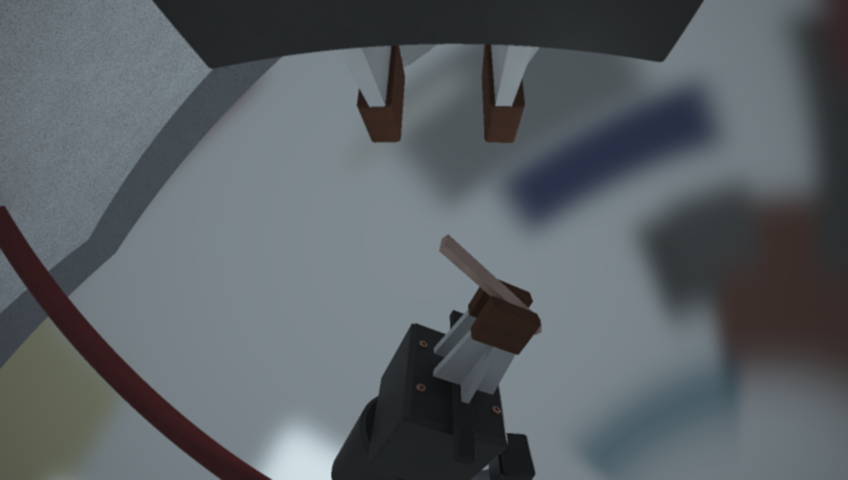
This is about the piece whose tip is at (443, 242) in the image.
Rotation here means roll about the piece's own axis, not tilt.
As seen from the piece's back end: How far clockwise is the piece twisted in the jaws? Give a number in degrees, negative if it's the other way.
-14
